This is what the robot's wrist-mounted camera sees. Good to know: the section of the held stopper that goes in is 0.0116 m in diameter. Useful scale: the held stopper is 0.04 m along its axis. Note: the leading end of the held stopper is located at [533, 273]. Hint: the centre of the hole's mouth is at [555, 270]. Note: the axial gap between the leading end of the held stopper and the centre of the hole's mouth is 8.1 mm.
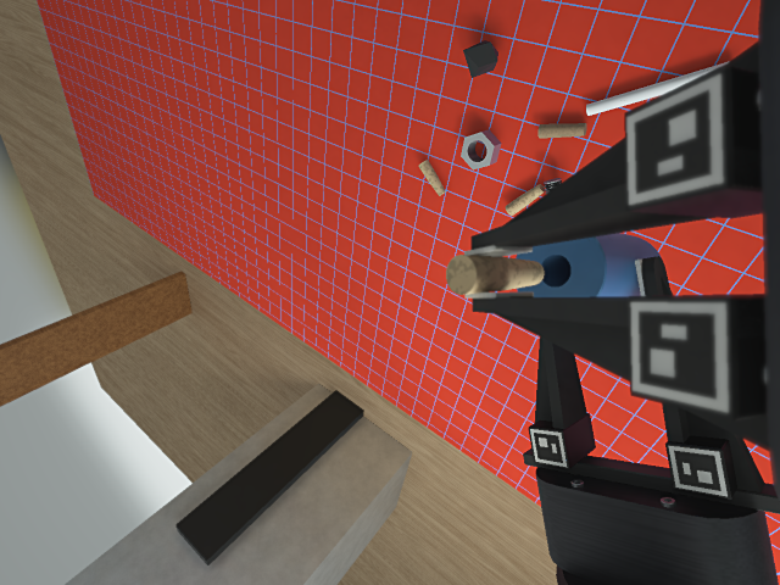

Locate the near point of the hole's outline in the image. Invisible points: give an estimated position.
[571, 271]

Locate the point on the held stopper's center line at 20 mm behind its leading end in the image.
[500, 273]

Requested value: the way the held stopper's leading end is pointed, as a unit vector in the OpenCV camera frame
[0.77, -0.04, 0.63]

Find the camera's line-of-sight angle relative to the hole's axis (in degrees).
28

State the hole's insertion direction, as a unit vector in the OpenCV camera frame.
[0.76, -0.01, 0.66]

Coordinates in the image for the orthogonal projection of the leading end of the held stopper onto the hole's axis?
[544, 270]

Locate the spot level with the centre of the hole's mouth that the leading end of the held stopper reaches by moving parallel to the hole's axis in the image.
[544, 273]

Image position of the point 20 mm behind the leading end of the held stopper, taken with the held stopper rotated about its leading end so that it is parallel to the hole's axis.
[501, 271]

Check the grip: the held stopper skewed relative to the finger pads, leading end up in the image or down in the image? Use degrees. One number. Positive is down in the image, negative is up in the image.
-2

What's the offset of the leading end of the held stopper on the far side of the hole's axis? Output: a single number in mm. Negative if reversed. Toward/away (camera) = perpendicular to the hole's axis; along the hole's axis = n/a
4.2

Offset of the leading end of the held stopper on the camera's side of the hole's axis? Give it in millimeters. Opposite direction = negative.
-4.2

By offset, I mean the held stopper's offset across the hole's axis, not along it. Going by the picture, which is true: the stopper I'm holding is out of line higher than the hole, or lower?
lower

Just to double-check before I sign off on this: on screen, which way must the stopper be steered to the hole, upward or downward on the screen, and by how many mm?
Upward, 1.2 mm
